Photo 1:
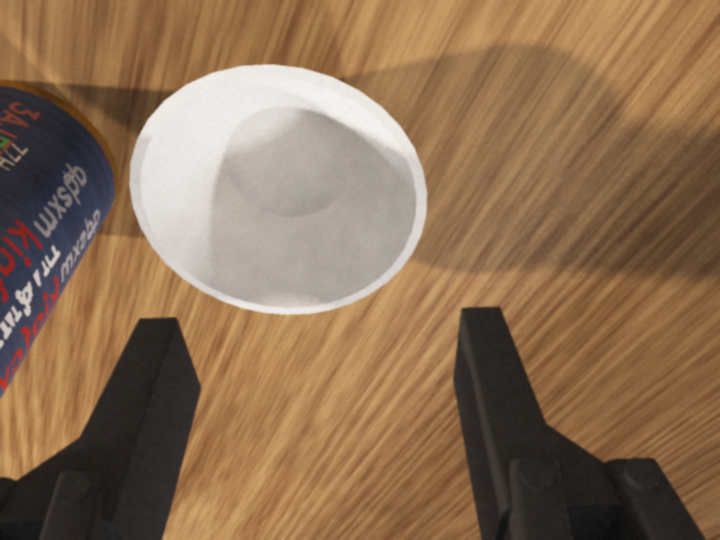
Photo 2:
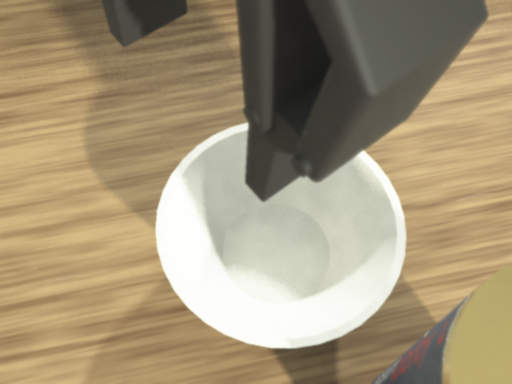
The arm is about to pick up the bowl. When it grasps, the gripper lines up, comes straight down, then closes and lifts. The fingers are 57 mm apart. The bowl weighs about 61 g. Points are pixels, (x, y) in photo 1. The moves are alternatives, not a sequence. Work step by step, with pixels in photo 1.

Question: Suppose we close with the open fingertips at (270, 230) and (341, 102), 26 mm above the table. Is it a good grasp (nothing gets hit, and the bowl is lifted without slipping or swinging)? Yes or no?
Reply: Way in: a finger hits the bowl at (385, 113).
Answer: No

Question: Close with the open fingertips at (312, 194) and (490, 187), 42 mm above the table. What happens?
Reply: Way in: clear.
Between the pads: nothing. They close 7 mm short of it.
Answer: The fingers miss it, and close on air.
